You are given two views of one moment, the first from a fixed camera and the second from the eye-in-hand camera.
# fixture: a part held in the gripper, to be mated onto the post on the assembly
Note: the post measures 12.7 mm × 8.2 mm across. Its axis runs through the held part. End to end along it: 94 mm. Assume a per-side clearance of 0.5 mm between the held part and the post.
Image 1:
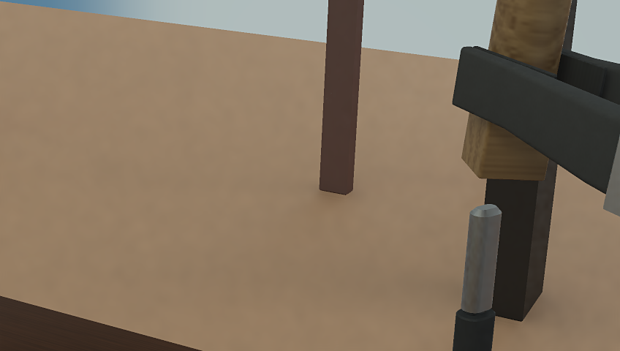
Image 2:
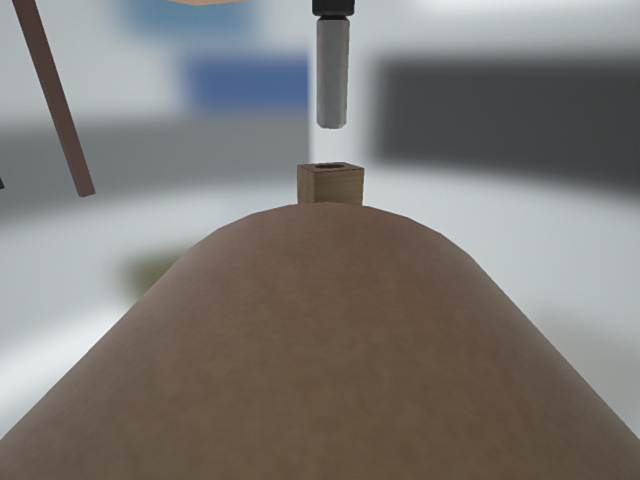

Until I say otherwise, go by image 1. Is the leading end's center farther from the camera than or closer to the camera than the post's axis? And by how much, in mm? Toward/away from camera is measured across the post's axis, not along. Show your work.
Image 1: leading end at (502, 169), post at (486, 207)
Image 2: leading end at (330, 166), post at (331, 127)
Let g be the gap along the axis, d the offset away from image 1's camera, and s the offset to the right in image 1
s ≈ 4.1 mm
In image 1 it looks 13.6 mm out along the axis: 0.95 g + 0.31 d = 13.6
In image 2 it looks -0.2 mm across the axis (right is positive): -0.77 d - 0.64 s = -0.2
Solving: g = 15.3 mm, d = -3.1 mm
Answer: closer, 3.1 mm
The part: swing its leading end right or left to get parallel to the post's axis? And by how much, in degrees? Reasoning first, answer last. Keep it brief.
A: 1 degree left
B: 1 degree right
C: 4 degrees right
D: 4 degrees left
Leading end at (502, 169)
50 mm back along its center line: (528, 28)
If it were straight, that would be at (517, 25)
The difference has a component of 12.0 px right
At about 3.07 px/mm, that's 12.0 / 3.07 = 3.9 mm
Its rear end leans asin(3.9 / 50) = 4° that way, so its leading end points left
Answer: C
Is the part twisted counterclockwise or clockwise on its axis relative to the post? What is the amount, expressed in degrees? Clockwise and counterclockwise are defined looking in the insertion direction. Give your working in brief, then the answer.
Across its leading end, its midline runs from (469, 167) to (534, 170)
Matched to the post, that would run from (478, 174) to (525, 164)
So it's rolled about 28° clockwise
Answer: clockwise, 28 degrees
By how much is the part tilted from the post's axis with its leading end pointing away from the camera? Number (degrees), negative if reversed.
3
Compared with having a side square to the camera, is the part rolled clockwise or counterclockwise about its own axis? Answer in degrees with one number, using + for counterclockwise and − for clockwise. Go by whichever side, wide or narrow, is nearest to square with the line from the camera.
24
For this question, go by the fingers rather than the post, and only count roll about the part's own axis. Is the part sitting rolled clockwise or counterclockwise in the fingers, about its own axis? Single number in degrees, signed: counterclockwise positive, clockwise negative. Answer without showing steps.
-28
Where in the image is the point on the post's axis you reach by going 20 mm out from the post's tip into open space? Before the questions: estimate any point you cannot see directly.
(491, 152)
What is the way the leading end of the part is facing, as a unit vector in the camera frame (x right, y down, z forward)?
[-0.11, 0.93, 0.36]
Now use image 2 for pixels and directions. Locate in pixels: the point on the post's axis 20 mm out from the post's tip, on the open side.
(330, 173)
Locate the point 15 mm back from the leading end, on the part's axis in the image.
(329, 199)
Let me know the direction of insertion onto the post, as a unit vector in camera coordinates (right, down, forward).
[0.00, -0.89, -0.46]
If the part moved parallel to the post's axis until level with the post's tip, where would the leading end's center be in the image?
(330, 129)
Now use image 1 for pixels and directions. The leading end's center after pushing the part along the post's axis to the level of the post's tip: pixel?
(497, 211)
